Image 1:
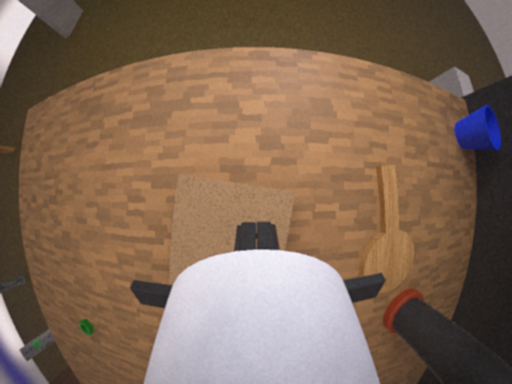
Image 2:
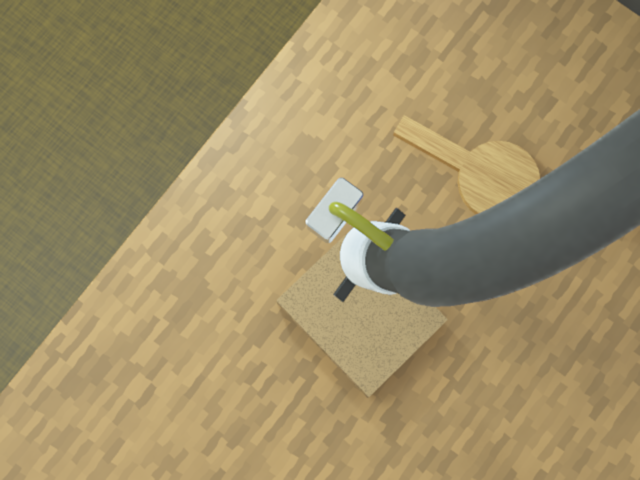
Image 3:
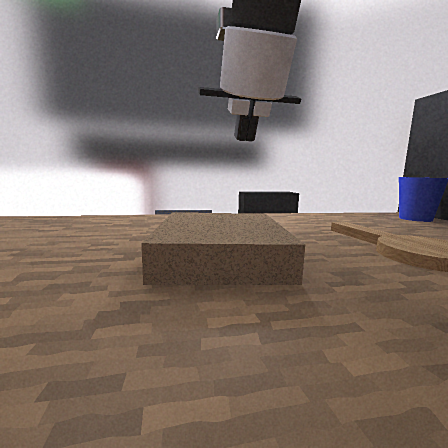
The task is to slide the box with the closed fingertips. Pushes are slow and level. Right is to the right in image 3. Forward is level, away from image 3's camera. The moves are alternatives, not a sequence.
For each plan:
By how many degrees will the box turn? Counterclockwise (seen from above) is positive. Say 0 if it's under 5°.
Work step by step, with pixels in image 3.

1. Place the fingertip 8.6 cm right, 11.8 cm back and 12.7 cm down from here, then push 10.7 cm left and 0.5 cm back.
Center of mass: (220, 239)
Path: (347, 275) to (224, 274)
Looking along the push, its line passes 7.3 cm left of the center of mass.
Pushing on the left turns it clockwise.
Answer: -30

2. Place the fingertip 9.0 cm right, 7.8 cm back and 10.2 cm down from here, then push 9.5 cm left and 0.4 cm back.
Center of mass: (220, 239)
Path: (335, 236) to (241, 235)
Looking along the push, its line passes 3.3 cm left of the center of mass.
Pushing on the left turns it clockwise.
Answer: -18
